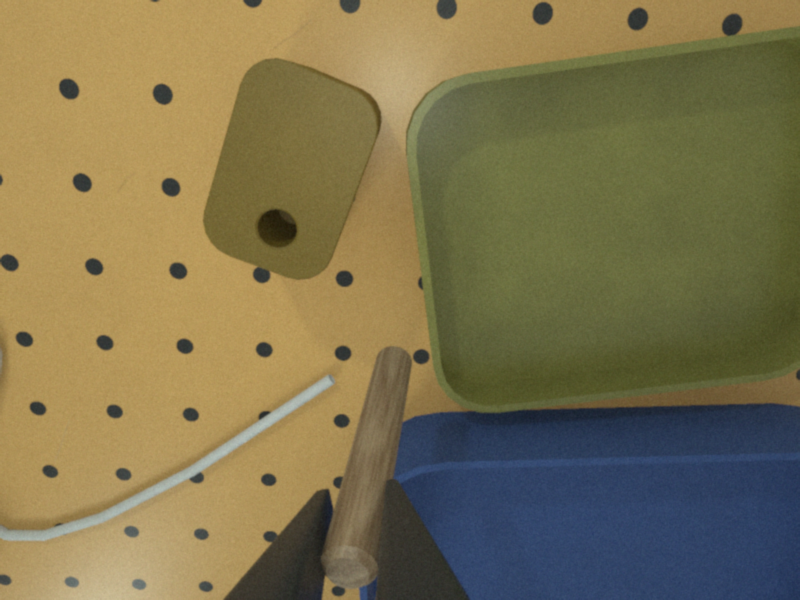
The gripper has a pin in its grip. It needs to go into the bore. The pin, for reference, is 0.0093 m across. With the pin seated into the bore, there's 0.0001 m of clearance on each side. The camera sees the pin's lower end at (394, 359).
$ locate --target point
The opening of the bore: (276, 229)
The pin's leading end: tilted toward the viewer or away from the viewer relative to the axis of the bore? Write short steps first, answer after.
Leading end at (394, 359)
50 mm back along its center line: (362, 506)
If it were straight, that would be at (394, 487)
The difference has a component of 27.7 px away from the viewer
At about 4.74 px/mm, that's 27.7 / 4.74 = 5.8 mm
Its back end leans asin(5.8 / 50) = 7° that way, so its leading end points toward the viewer
So: toward
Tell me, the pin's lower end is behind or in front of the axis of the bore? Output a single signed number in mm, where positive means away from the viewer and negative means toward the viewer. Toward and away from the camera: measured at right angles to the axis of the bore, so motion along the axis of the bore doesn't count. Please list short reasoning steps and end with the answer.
Leading end at (394, 359), bore at (276, 229)
Gap along the axis ≈ 3.4 mm
Pushed straight in, it lands at (394, 353)
Its miss has a component of 87.8 px away from the viewer
Scale that way ≈ 3.72 px/mm
Offset = 87.8 / 3.72 = 23.6 mm
So: 23.6
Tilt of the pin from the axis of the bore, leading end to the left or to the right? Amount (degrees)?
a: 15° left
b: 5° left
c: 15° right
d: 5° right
d
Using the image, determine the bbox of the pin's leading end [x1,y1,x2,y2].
[381, 347, 407, 370]
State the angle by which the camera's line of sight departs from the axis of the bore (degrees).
18
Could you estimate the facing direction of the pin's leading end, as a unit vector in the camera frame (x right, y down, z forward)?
[0.11, -0.43, 0.90]
